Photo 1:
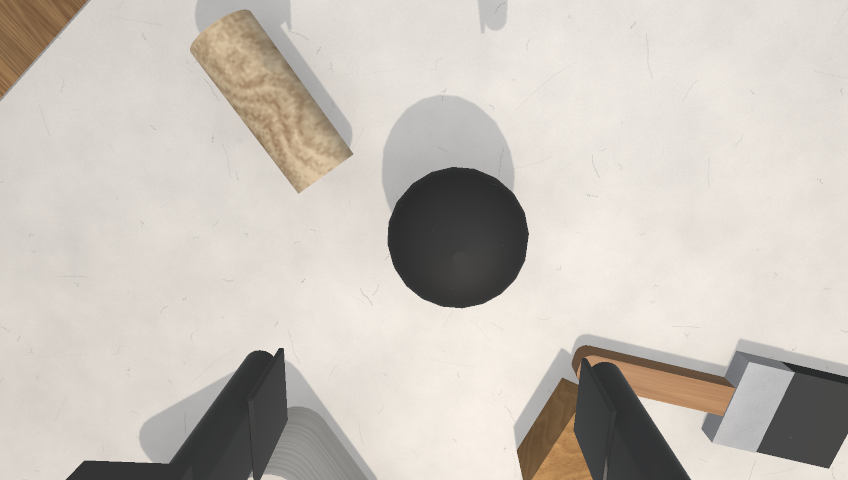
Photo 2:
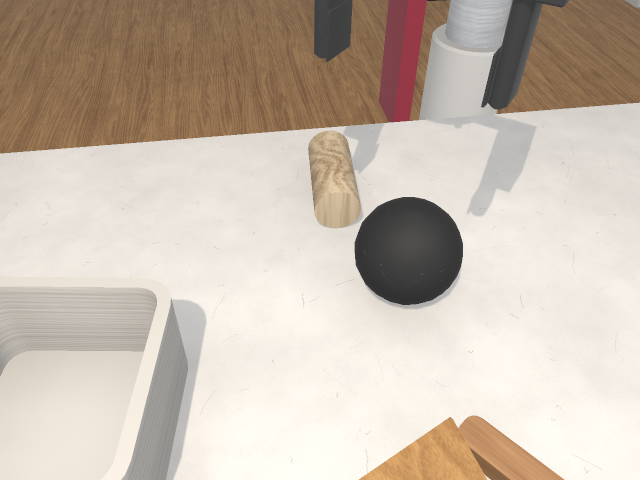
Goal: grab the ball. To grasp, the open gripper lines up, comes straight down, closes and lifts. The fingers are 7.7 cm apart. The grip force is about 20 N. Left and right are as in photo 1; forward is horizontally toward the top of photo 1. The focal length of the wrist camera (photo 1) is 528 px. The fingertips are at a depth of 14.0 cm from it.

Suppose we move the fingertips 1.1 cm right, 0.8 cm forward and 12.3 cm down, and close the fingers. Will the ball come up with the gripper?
Yes

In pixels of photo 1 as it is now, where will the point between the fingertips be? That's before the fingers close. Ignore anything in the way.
(456, 236)

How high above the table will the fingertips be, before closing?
2.7 cm

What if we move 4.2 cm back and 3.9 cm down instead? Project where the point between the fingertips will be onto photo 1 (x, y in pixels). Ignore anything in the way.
(432, 434)

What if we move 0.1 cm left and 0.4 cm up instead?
(427, 398)

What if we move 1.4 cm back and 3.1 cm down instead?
(432, 376)

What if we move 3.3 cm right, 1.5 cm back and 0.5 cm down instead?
(549, 431)

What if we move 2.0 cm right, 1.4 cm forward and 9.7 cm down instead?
(481, 239)

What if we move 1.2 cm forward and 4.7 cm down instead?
(433, 284)

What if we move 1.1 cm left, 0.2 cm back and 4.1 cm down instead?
(400, 328)

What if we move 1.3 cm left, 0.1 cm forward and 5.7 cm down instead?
(397, 303)
